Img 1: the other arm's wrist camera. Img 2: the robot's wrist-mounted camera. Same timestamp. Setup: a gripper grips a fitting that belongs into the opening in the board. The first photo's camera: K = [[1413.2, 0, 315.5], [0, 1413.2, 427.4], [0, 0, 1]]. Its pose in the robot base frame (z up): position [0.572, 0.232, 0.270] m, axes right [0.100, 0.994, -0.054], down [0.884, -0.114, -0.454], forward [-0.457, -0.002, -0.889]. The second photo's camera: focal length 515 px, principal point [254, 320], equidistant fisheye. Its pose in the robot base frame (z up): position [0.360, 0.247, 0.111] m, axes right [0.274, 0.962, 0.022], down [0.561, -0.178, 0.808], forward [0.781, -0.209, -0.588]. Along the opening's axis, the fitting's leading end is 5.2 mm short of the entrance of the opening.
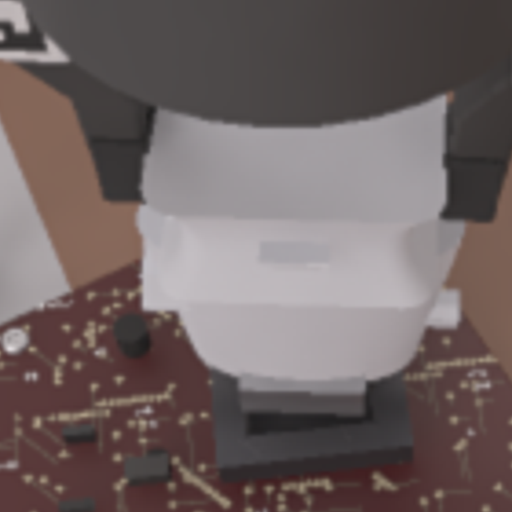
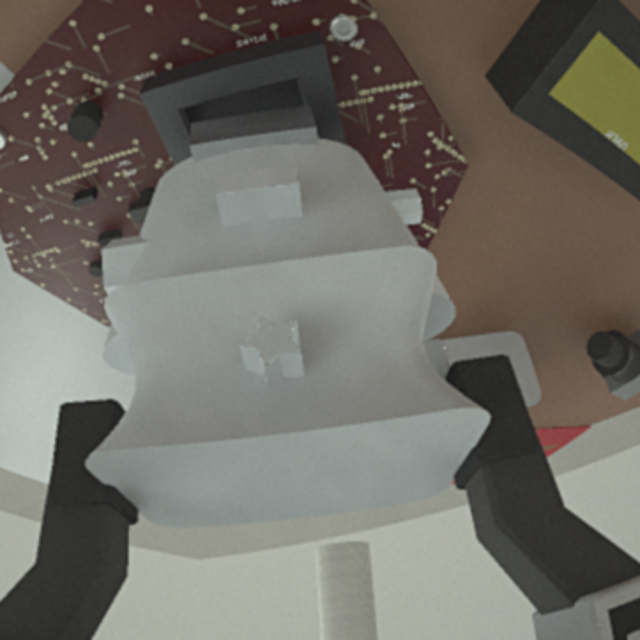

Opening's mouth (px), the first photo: [305, 370]
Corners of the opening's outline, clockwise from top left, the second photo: [182, 111], [297, 81], [320, 171], [219, 194]
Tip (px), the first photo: [305, 362]

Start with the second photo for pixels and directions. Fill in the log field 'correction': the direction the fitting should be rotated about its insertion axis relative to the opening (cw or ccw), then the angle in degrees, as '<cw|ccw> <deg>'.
ccw 8

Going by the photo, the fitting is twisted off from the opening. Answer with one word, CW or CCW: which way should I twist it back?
CCW

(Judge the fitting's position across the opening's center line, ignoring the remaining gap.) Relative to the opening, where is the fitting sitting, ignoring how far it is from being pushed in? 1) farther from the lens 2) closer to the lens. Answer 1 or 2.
1

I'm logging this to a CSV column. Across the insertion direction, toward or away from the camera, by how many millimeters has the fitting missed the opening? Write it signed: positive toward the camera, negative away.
-1.0
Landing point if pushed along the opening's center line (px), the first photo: [306, 375]
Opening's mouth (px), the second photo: [255, 141]

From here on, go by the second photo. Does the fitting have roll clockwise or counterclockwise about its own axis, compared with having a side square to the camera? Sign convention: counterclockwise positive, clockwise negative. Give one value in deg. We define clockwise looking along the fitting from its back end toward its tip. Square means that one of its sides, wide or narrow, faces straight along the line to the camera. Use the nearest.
2

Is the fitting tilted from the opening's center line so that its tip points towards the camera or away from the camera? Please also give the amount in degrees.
Away, 1°

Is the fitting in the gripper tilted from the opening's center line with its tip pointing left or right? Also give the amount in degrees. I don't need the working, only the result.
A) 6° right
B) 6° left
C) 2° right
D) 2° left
D
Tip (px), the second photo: [257, 158]
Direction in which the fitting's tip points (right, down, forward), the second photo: [-0.06, -0.79, 0.60]
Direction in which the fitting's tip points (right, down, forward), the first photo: [0.01, 0.47, 0.88]

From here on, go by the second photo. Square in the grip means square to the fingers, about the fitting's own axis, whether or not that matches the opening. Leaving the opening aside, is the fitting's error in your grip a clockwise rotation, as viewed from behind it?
No

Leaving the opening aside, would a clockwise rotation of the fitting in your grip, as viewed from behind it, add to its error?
No
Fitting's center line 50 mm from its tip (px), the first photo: [300, 218]
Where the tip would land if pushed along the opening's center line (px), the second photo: [257, 145]
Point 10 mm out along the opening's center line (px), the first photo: [302, 346]
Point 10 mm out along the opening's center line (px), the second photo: [256, 167]

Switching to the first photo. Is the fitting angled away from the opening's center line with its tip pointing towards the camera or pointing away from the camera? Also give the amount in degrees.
0°
